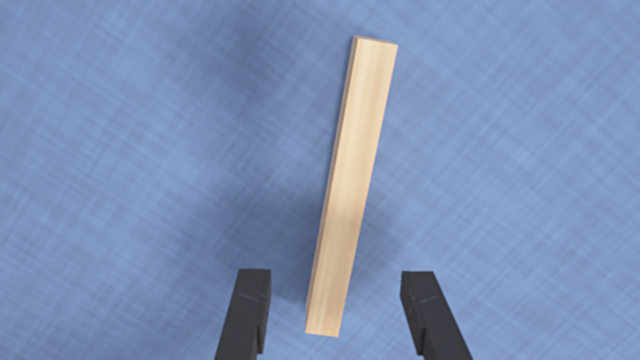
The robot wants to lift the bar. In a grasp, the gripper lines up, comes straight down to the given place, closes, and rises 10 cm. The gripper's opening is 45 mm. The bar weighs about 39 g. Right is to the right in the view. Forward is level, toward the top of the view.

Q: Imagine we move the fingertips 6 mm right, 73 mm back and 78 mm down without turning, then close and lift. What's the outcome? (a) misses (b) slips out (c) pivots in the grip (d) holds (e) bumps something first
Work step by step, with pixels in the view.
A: Open fingertips: (296, 325) and (379, 325)
Their height above the table: 15 mm
Way in: clear.
The fingers overlap it by 10 mm from their tips.
Width at the pads: 16 mm
Once gripped, the pads press on it head-on.
Weight: about 39 g
Center of mass: (345, 193), 74 mm horizontally from the middle of where it's gripped
The pads can hold that.
Answer: d
